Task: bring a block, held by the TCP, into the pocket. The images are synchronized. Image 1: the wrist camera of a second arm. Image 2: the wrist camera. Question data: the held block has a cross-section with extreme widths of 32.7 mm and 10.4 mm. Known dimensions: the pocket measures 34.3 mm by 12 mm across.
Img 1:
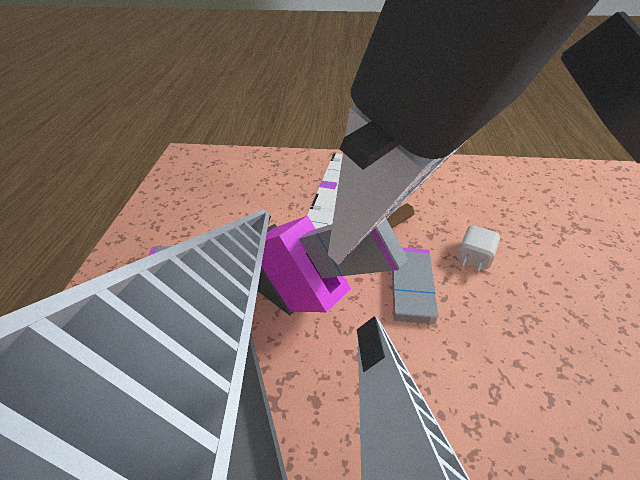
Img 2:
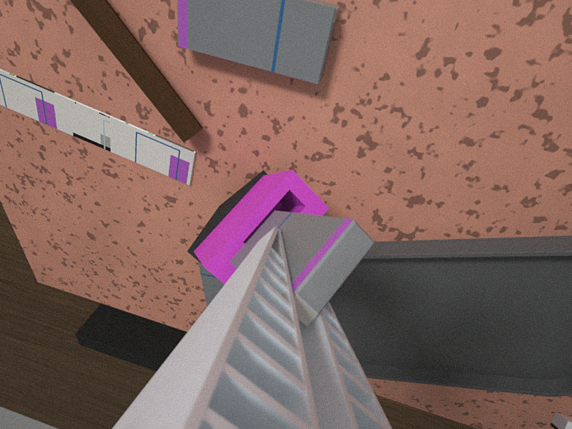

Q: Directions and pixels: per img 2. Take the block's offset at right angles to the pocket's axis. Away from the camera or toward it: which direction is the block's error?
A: Toward the camera.
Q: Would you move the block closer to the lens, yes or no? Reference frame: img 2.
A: No
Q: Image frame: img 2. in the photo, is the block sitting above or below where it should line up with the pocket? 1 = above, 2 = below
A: 2
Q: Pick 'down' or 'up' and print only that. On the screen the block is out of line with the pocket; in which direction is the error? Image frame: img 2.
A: down
